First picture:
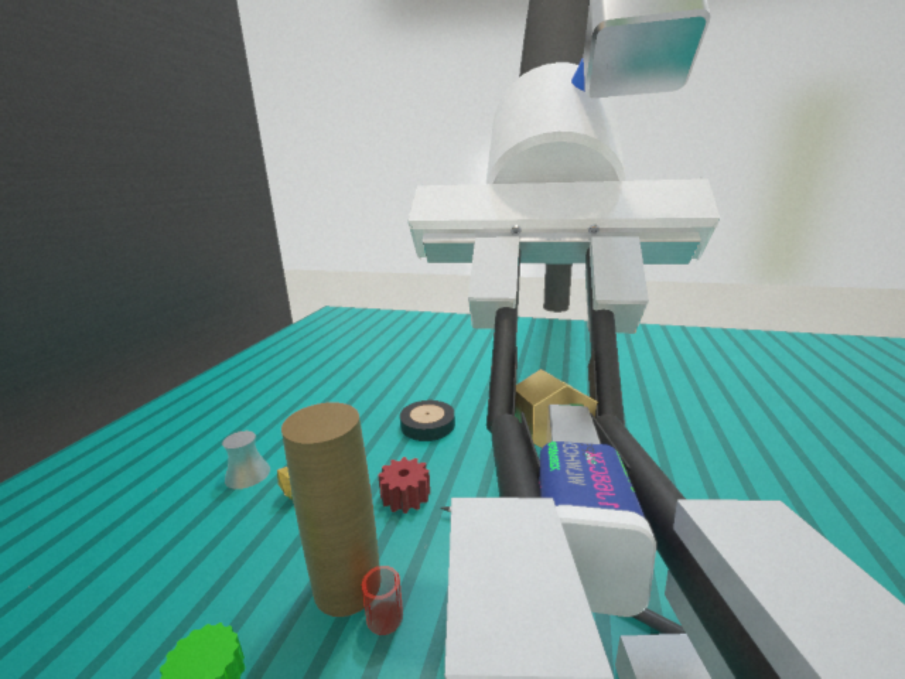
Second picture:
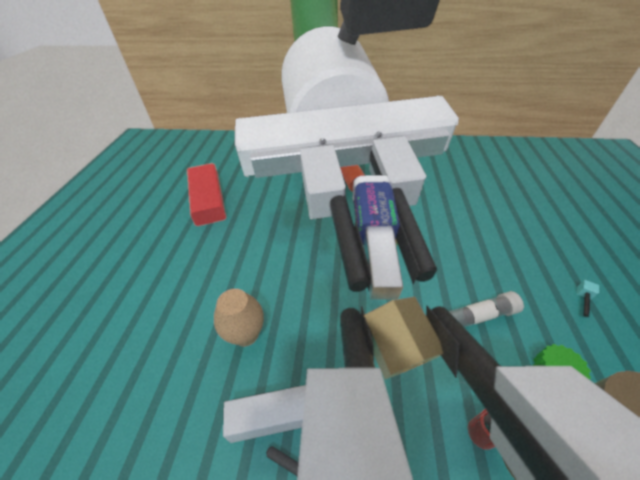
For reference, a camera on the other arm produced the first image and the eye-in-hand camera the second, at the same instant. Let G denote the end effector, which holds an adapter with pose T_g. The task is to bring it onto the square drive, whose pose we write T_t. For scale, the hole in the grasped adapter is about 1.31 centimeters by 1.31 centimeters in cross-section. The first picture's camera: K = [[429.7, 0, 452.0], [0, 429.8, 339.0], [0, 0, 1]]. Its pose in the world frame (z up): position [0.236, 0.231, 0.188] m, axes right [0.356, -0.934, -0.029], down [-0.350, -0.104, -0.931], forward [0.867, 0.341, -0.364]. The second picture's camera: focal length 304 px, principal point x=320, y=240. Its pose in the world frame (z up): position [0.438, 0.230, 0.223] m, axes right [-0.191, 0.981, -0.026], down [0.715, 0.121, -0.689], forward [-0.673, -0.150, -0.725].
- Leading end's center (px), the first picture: x=565, y=422
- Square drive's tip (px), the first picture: x=567, y=423
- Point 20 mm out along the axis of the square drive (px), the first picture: x=562, y=400
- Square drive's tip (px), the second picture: x=386, y=293
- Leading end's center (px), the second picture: x=386, y=310
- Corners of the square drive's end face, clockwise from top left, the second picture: x=373, y=286, x=403, y=286, x=398, y=299, x=369, y=299
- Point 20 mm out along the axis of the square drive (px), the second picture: x=392, y=339
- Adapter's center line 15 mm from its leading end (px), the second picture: x=403, y=344
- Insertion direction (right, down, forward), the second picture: [0.00, -0.81, 0.58]
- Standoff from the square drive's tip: 7 mm
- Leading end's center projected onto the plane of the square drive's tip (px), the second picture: x=384, y=296
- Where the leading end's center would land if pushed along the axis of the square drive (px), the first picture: x=567, y=431
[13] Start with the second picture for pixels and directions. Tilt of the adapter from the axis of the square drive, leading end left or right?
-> Left
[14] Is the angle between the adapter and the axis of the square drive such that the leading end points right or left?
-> Left
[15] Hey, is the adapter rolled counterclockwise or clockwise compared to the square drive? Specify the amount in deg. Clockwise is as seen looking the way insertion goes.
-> 0°
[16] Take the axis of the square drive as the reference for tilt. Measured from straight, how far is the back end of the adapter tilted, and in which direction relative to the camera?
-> 9°, away from the camera
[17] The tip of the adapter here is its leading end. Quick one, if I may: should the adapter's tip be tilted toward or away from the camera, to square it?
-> Away
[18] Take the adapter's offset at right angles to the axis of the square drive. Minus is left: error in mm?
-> -1 mm
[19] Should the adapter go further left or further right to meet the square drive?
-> right
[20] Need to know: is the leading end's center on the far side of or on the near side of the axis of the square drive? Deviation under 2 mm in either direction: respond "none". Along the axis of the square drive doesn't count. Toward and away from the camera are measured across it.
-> Far side
